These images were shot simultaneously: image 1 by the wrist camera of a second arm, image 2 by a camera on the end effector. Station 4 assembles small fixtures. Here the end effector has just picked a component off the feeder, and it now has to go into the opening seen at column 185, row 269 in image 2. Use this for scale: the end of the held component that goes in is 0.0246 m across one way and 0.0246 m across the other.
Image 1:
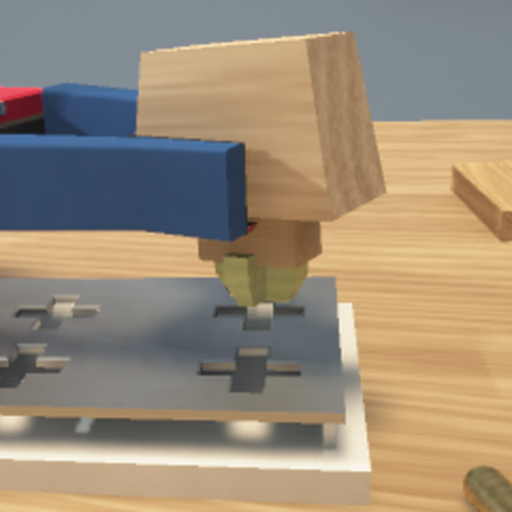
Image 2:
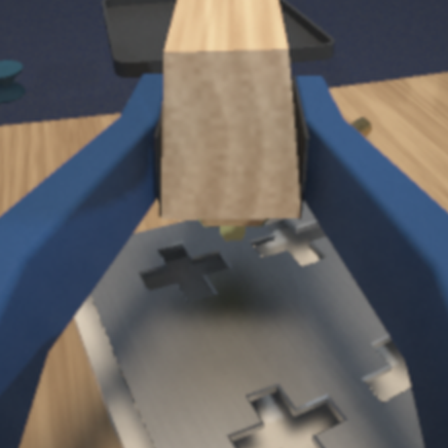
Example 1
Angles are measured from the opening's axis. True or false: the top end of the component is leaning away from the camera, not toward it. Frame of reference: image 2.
False
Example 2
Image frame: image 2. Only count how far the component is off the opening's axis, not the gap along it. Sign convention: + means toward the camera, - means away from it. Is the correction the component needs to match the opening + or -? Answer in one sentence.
The correction is +.
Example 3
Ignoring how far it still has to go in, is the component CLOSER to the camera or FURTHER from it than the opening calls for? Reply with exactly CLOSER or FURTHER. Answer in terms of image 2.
FURTHER
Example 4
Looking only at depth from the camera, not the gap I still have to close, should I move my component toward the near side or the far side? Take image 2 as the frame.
Toward the near side.
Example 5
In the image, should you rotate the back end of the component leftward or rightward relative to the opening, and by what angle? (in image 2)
Rightward, 2°
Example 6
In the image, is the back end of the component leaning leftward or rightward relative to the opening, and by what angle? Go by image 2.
Leftward, 2°
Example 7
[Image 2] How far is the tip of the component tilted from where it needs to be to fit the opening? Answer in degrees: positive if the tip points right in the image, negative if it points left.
+2°
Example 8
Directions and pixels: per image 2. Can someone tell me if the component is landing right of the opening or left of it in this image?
It's landing right of it.
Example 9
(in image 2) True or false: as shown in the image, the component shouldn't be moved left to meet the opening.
False
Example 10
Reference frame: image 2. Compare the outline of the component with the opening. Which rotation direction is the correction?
Counterclockwise
